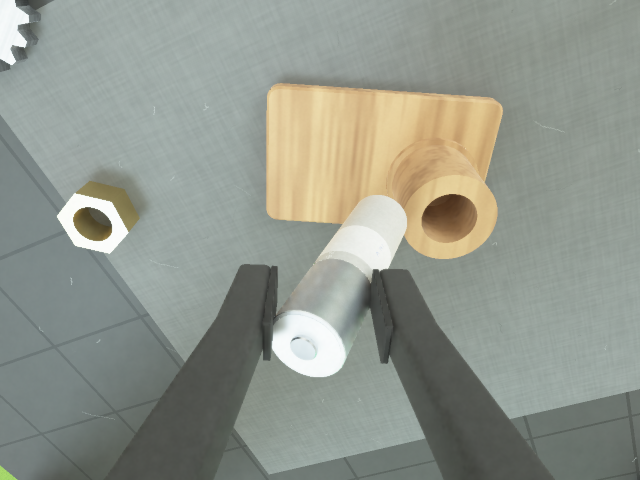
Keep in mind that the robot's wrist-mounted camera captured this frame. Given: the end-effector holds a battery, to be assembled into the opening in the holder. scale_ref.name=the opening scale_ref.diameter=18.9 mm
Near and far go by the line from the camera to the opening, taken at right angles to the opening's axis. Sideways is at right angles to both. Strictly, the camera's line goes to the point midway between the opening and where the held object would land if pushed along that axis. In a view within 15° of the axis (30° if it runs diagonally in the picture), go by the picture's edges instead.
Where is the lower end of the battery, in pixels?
[380, 219]
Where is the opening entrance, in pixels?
[449, 219]
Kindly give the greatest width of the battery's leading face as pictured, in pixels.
55 px
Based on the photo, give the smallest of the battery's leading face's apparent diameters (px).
48 px
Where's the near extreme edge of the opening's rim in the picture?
[442, 195]
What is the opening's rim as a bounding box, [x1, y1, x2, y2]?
[421, 194, 477, 242]
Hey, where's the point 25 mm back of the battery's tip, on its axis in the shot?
[358, 256]
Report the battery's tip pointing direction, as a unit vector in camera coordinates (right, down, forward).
[0.36, -0.46, 0.81]
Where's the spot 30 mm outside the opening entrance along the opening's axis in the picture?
[471, 267]
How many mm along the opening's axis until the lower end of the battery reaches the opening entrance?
5 mm
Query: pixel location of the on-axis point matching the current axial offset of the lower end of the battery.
[452, 225]
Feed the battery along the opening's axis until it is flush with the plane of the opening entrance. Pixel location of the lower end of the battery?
[378, 213]
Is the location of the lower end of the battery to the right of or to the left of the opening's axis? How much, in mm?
Left, 22 mm
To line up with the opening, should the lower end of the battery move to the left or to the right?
Right
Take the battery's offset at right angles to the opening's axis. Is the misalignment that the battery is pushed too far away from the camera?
No
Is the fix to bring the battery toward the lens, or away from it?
Away from the lens, 11 mm.
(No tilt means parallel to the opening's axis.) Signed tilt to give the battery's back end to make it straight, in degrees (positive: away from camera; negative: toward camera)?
+8°
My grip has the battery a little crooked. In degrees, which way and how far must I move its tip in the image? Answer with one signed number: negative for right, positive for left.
18°
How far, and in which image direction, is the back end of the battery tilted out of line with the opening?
18° to the left
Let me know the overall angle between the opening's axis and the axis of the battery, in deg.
19°
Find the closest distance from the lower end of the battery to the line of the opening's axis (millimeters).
24 mm
